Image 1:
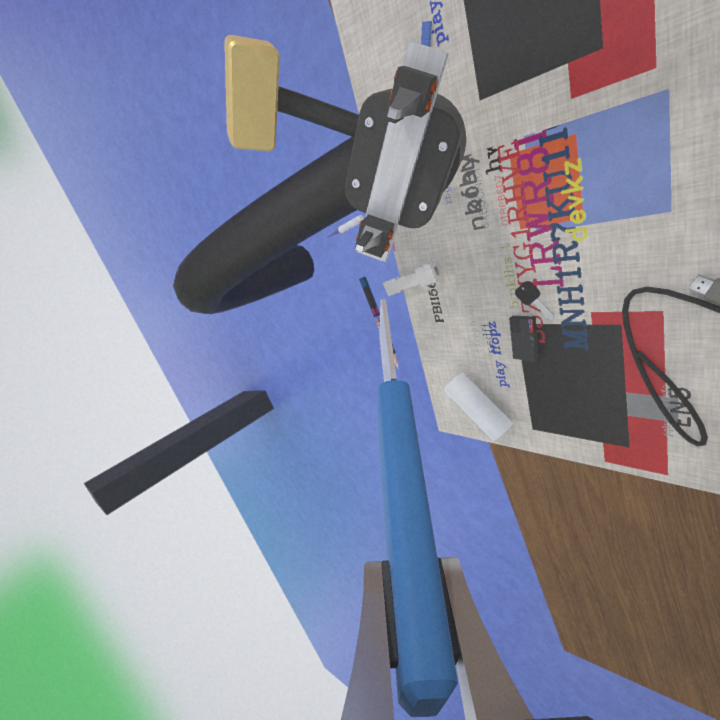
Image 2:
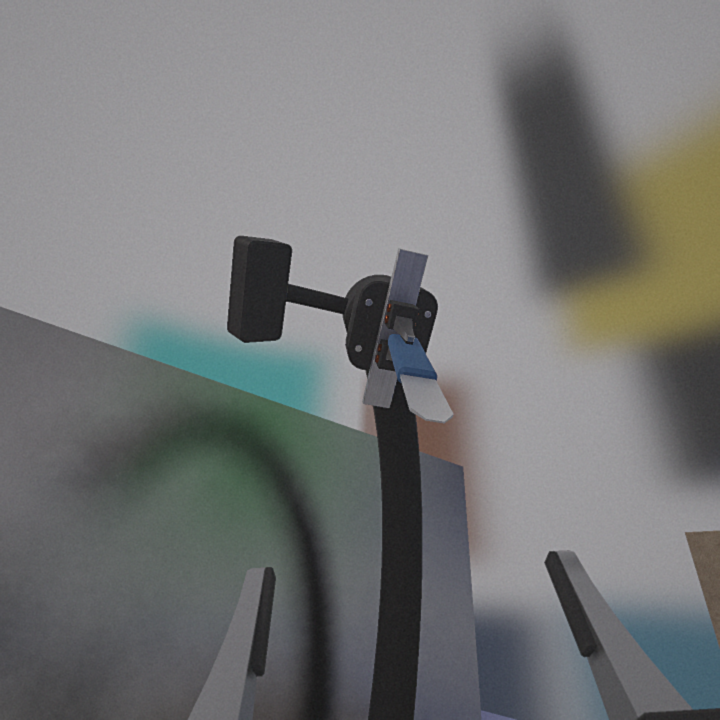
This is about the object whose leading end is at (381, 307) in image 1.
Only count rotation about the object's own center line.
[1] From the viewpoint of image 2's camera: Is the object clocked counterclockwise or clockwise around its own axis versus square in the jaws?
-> Counterclockwise
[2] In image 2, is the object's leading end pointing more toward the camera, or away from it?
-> Toward
